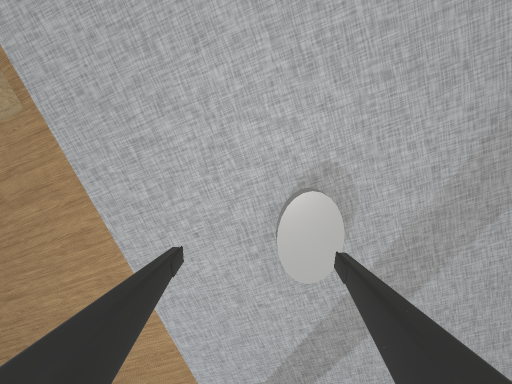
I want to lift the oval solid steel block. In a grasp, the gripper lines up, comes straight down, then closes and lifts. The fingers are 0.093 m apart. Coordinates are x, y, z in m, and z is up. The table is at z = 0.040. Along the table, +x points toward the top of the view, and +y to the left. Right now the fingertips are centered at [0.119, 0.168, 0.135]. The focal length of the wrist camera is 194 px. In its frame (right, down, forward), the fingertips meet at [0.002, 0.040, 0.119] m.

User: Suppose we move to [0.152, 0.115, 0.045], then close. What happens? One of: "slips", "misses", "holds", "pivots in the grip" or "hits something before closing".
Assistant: misses

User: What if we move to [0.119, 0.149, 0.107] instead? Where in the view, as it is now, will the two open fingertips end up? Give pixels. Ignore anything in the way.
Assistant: [223, 233] and [346, 237]

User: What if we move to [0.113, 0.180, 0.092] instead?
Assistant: [190, 231] and [300, 234]
